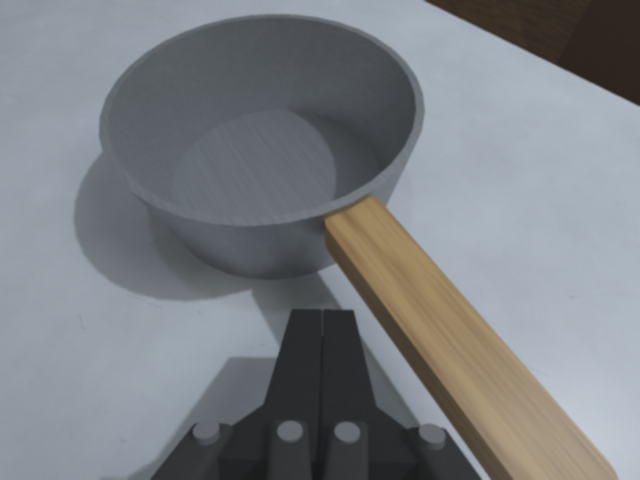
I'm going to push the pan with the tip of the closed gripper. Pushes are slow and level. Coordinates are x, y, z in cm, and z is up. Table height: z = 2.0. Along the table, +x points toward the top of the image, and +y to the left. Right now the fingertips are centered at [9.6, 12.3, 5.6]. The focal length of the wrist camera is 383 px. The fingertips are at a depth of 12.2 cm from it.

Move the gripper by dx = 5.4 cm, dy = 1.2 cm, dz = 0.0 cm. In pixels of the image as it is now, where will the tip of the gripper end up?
[291, 200]

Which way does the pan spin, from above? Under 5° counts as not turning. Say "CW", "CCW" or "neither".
neither
